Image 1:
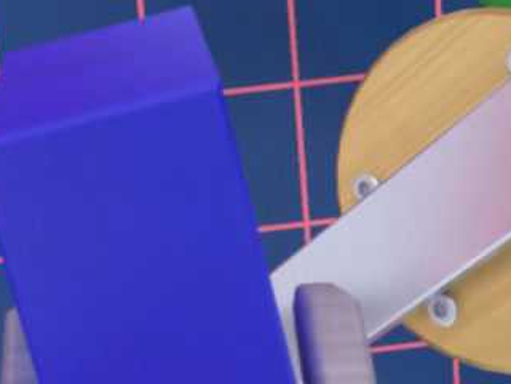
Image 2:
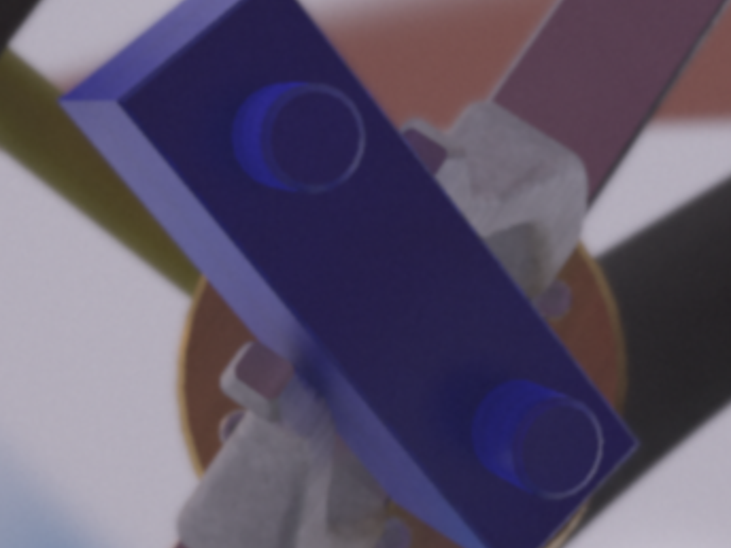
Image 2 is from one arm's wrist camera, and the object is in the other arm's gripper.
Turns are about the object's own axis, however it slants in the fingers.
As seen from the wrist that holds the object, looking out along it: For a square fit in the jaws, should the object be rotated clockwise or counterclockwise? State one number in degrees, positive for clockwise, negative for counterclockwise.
+13
